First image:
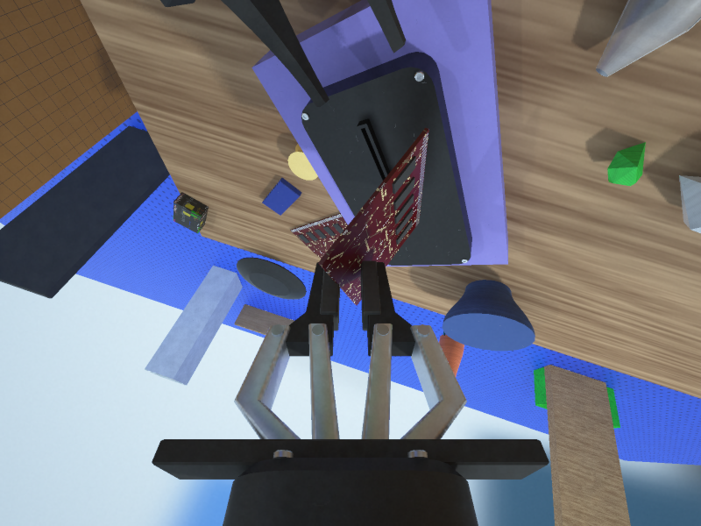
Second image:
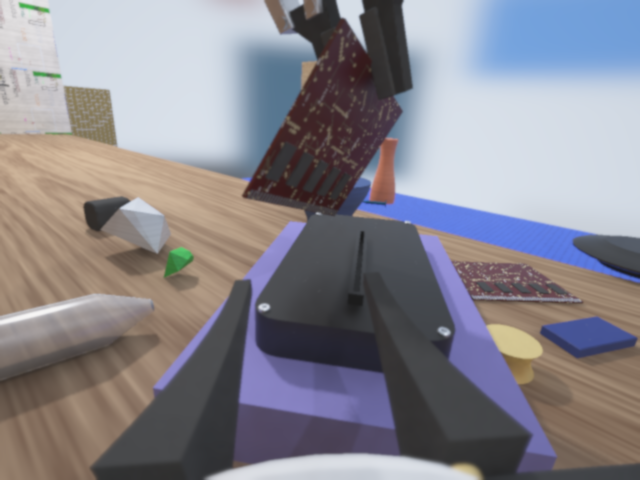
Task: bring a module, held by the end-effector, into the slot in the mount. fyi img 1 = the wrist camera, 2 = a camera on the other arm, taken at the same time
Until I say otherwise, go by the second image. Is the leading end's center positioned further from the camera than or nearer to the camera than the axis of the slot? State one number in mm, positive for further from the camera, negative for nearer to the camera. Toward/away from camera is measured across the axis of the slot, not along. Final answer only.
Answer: -13
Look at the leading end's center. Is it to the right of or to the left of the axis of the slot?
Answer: Left
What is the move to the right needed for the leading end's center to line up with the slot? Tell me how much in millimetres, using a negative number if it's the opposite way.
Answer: +32
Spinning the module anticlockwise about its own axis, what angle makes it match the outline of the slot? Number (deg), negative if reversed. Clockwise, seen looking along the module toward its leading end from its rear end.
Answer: +24
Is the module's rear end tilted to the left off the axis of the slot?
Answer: No
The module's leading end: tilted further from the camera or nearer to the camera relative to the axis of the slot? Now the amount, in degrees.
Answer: 5° nearer
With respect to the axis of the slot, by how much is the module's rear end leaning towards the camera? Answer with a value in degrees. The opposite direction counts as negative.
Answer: -5
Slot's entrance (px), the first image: (387, 186)
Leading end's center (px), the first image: (421, 186)
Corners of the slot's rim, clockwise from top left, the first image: (361, 130), (365, 129), (406, 228), (403, 228)
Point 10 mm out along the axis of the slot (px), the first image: (383, 196)
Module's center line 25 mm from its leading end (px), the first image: (393, 223)
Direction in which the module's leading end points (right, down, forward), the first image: [0.60, -0.78, 0.15]
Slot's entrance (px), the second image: (360, 255)
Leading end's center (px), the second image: (298, 208)
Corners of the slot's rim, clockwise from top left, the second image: (360, 231), (364, 231), (359, 291), (353, 290)
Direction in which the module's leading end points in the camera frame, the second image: [-0.53, 0.81, 0.24]
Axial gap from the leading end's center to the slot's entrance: 26 mm
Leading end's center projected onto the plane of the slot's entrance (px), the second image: (296, 259)
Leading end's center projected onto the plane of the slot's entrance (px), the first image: (428, 156)
